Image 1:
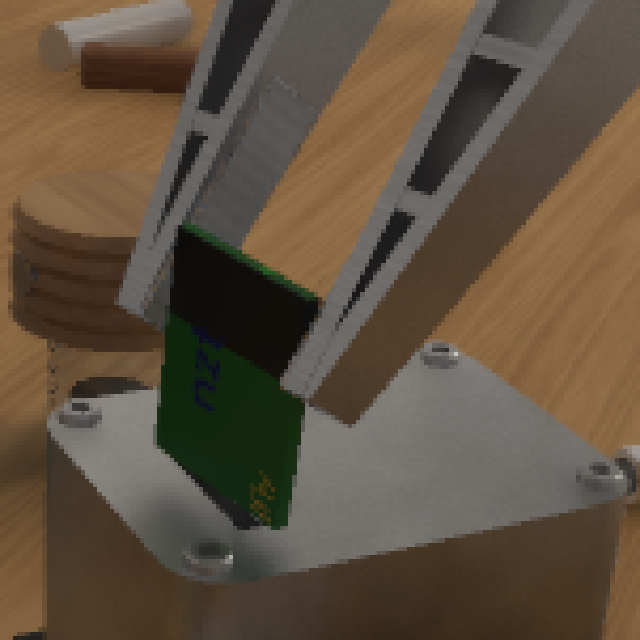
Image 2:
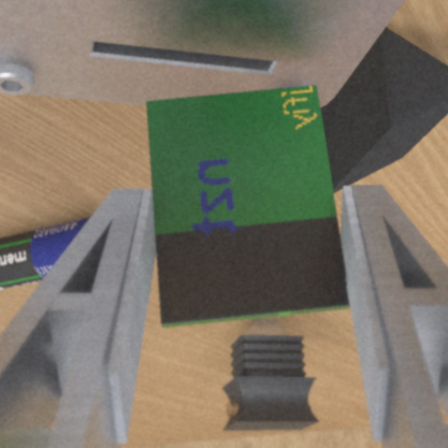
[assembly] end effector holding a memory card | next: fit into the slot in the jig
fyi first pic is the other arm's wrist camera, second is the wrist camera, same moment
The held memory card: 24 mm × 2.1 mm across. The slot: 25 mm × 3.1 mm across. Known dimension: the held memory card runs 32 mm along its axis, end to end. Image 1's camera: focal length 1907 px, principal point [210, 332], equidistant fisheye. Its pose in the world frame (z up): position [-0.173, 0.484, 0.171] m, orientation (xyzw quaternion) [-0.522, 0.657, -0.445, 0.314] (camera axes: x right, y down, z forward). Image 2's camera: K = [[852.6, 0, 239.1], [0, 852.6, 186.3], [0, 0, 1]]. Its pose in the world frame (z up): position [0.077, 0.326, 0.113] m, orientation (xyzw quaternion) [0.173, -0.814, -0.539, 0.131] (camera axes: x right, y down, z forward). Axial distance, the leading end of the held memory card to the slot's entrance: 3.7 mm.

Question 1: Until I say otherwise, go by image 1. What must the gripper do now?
Swing the memory card's rear end 3.2° to the left and 2.9° further from the camera, pivoting on its leading end. Roll it 15.0° clockwise, as seen from its rear end. Shift the memory card 1 mm to the left and 8 mm further from the camera. Then slide it straight in.
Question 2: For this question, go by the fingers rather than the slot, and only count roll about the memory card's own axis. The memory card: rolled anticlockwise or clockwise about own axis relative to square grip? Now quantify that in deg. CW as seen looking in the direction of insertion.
clockwise, 0.4°
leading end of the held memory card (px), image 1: [218, 485]
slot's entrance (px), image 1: [209, 482]
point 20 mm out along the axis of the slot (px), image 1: [217, 344]
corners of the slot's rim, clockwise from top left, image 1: [160, 443], [180, 439], [262, 524], [241, 528]
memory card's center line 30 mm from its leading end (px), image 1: [245, 274]
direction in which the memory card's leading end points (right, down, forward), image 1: [-0.11, 0.89, 0.45]
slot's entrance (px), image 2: [184, 58]
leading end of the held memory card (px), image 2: [231, 95]
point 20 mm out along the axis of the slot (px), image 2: [184, 192]
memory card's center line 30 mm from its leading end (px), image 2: [254, 301]
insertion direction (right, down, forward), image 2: [-0.03, -0.92, 0.38]
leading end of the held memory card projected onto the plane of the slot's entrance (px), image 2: [231, 72]
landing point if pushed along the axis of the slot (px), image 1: [217, 510]
